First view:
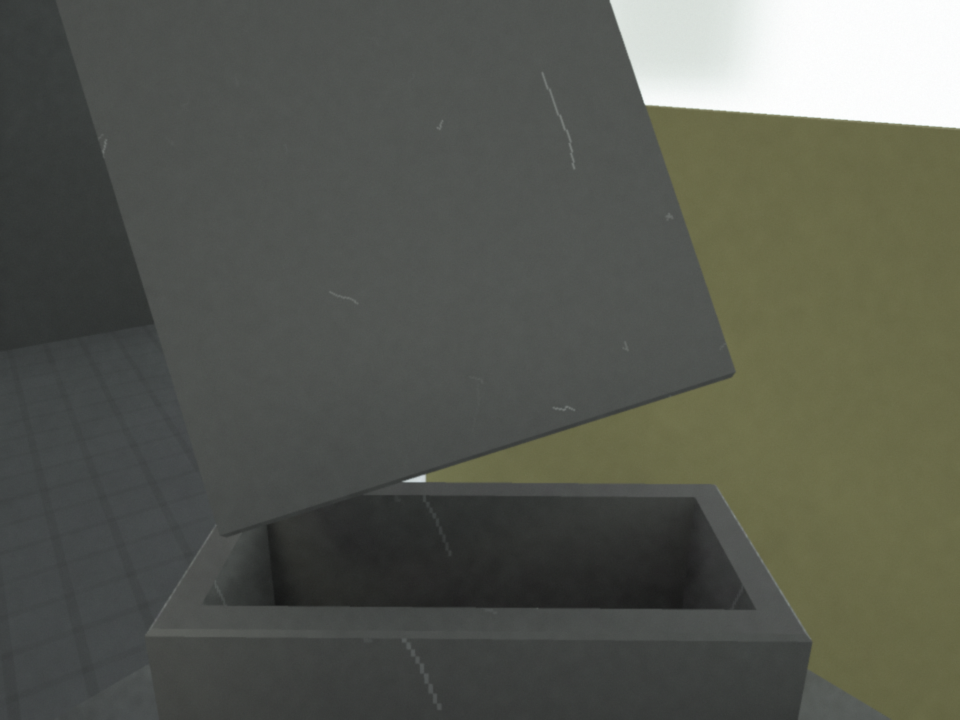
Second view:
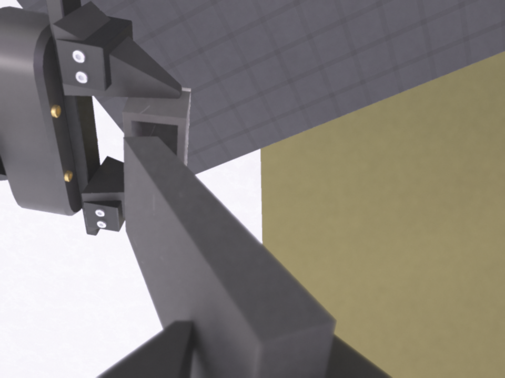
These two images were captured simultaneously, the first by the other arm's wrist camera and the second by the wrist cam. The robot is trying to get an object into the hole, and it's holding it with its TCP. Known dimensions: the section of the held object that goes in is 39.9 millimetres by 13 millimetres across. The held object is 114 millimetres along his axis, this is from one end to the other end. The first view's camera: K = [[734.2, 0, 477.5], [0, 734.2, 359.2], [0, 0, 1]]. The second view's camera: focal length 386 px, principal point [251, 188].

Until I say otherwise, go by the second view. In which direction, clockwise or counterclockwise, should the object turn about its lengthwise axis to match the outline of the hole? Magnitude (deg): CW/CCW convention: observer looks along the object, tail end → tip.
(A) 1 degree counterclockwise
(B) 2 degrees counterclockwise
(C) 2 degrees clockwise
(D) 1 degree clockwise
B
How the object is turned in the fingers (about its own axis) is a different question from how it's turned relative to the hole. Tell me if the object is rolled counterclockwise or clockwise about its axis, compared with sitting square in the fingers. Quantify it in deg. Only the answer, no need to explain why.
5 degrees clockwise
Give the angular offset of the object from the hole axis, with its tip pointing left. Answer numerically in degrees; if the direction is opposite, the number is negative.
16
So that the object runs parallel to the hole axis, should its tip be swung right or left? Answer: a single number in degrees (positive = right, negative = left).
16
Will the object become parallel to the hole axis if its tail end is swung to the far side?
Yes
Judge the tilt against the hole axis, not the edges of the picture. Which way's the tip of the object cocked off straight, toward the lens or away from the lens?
Away
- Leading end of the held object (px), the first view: [479, 450]
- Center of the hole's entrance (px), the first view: [478, 544]
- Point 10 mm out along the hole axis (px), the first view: [479, 446]
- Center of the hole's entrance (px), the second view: [155, 168]
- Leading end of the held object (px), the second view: [140, 184]
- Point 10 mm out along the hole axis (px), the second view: [151, 182]
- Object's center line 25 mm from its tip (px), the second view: [155, 209]
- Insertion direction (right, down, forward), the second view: [-0.05, -0.64, 0.76]
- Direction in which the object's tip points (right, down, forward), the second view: [-0.44, -0.36, 0.82]
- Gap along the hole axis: 11.6 mm
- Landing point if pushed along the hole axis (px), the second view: [145, 167]
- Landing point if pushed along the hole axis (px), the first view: [478, 571]
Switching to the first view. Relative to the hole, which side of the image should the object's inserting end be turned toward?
Left
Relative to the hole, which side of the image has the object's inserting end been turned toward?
Right
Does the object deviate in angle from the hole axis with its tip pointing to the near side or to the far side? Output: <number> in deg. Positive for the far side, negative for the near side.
-22
